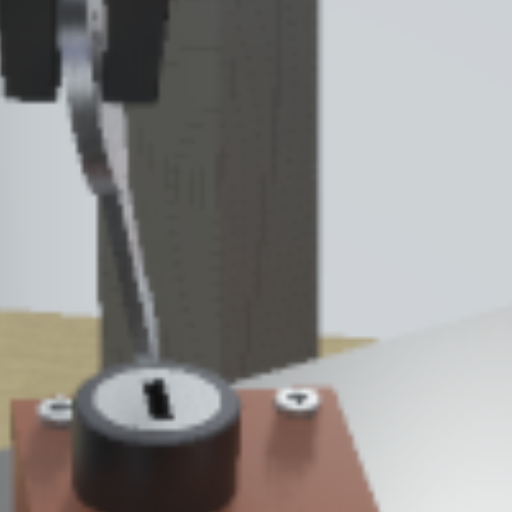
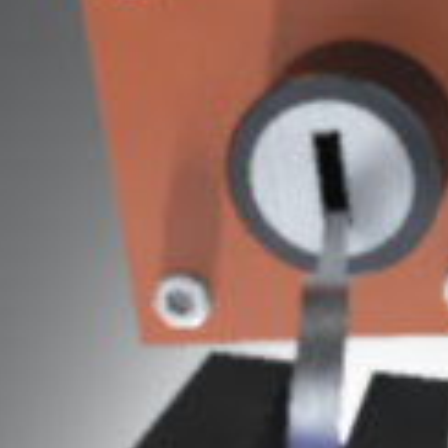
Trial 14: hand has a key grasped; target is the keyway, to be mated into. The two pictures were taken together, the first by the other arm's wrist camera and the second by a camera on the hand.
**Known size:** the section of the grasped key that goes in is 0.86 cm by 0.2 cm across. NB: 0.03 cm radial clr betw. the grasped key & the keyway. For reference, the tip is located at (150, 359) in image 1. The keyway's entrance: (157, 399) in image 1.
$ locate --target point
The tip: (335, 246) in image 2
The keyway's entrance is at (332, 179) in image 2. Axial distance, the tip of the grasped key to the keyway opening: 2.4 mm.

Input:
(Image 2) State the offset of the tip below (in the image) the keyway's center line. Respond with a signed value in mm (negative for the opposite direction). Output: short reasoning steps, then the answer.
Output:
Tip at (335, 246), keyway at (332, 179)
Gap along the axis ≈ 2.4 mm
Pushed straight in, it lands at (341, 235)
Its miss has a component of 56.0 px down in the image
Scale that way ≈ 10.46 px/mm
Offset = 56.0 / 10.46 = 5.4 mm
Final answer: 5.4
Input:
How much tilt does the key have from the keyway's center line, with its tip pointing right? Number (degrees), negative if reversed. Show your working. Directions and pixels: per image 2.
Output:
Tip at (335, 246)
30 mm back along its center line: (320, 416)
If it were straight, that would be at (230, 426)
The difference has a component of 87.5 px right
At about 14.23 px/mm, that's 87.5 / 14.23 = 6.1 mm
Its tail end leans asin(6.1 / 30) = 12° that way, so its tip points left
Final answer: -12
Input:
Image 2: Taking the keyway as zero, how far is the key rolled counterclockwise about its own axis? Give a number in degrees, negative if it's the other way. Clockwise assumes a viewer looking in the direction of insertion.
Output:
-10
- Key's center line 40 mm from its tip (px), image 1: (83, 38)
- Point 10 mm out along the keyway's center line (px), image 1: (159, 321)
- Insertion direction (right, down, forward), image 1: [-0.01, 0.81, 0.59]
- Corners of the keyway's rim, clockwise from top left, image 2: (310, 131), (340, 129), (352, 227), (323, 228)
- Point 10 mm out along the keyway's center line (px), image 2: (302, 224)
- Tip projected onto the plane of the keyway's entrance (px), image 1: (149, 377)
